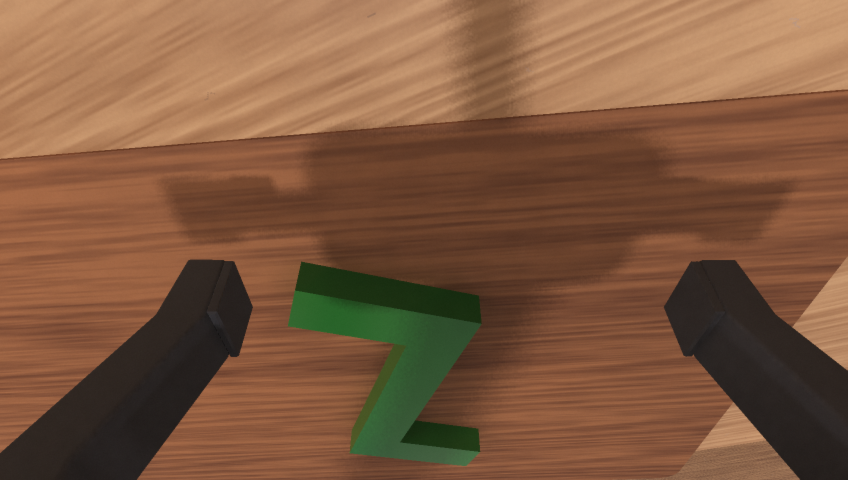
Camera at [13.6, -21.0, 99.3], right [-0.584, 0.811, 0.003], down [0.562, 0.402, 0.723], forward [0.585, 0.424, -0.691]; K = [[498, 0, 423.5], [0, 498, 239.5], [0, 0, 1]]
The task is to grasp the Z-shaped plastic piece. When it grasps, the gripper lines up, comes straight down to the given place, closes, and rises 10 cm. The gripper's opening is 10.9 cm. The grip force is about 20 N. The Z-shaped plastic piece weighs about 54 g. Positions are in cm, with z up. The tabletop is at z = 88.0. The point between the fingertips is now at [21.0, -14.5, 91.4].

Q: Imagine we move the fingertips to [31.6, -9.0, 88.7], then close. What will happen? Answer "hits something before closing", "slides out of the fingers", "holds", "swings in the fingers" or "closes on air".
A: holds

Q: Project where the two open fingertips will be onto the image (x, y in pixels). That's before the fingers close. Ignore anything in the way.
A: [287, 397] and [523, 397]

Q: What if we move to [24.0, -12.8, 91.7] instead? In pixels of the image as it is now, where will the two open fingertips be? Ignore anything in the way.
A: [260, 361] and [625, 361]

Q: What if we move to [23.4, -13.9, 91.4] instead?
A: [231, 333] and [613, 333]
